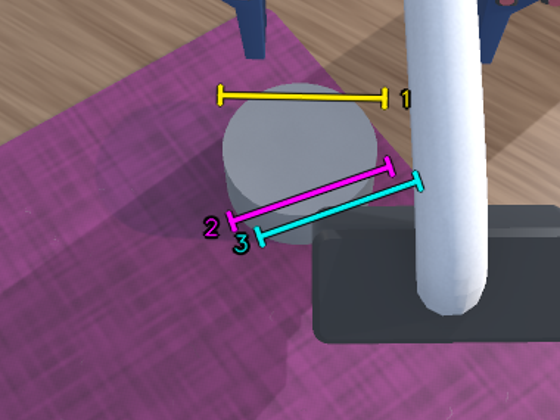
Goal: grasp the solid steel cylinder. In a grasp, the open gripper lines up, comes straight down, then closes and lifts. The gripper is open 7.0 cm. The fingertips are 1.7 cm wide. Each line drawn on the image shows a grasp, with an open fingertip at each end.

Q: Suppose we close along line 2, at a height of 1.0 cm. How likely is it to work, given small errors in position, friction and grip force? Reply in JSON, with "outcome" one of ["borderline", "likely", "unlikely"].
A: {"outcome": "likely"}
